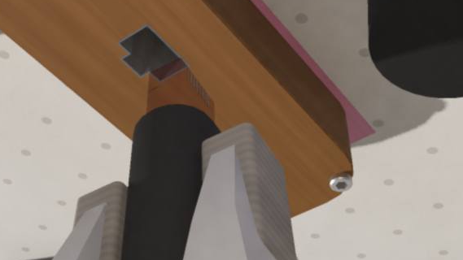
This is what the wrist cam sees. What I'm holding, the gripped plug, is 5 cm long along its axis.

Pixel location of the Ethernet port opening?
x=153, y=54
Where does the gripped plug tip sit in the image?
x=182, y=87
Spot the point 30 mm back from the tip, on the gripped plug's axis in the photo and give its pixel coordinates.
x=180, y=207
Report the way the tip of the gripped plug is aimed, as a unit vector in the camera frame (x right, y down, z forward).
[-0.05, -0.60, 0.80]
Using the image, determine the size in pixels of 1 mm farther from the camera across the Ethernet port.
4.0
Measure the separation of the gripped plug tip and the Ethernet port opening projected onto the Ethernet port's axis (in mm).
10.8 mm
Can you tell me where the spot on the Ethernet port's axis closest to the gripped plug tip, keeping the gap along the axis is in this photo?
x=148, y=92
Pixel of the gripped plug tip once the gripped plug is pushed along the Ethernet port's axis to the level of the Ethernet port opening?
x=185, y=49
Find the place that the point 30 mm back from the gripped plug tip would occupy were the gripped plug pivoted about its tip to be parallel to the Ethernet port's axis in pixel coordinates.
x=170, y=220
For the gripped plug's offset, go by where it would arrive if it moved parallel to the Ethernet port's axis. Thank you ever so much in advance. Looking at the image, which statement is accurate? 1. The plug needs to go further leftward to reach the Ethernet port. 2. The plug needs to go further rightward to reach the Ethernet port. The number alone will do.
1
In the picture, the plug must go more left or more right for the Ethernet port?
More left
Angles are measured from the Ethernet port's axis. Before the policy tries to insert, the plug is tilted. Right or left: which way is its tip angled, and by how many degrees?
Left, 2 degrees
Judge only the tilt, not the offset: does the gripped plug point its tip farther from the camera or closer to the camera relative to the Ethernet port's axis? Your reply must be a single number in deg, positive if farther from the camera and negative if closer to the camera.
6
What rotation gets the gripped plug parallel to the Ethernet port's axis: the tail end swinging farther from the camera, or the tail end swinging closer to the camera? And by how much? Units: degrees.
Farther, 6°
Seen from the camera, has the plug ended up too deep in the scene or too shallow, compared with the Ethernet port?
Too shallow
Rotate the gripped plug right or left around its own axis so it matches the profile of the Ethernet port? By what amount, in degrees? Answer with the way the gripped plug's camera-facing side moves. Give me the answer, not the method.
Left, 7°
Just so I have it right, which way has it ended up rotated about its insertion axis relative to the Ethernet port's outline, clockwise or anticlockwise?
Clockwise
